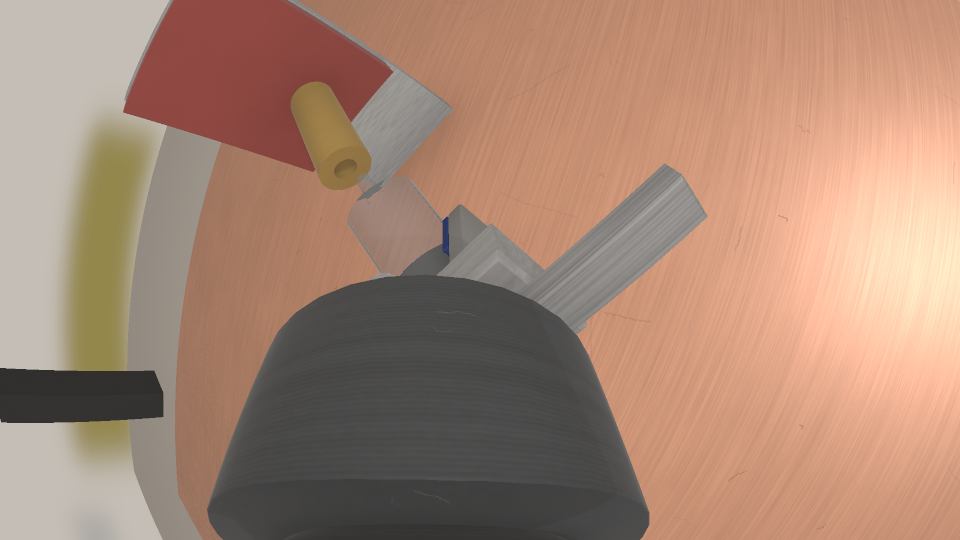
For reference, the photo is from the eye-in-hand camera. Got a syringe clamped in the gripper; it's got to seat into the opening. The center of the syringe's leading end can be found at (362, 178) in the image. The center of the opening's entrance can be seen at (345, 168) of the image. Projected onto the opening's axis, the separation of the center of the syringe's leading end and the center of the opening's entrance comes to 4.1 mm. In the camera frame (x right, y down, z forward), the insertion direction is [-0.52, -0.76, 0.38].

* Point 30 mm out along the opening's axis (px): (382, 238)
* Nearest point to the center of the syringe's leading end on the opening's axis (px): (349, 177)
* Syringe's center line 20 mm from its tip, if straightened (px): (387, 223)

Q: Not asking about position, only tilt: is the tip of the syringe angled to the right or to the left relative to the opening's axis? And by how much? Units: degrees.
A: 6 degrees left

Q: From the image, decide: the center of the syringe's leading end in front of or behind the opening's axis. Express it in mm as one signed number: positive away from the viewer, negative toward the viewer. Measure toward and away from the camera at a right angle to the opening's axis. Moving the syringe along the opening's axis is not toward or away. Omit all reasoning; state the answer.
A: +3.2

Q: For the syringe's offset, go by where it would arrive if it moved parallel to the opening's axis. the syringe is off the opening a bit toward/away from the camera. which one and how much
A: away, 3.2 mm

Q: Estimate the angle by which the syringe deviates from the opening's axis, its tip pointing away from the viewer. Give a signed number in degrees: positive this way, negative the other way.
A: -9
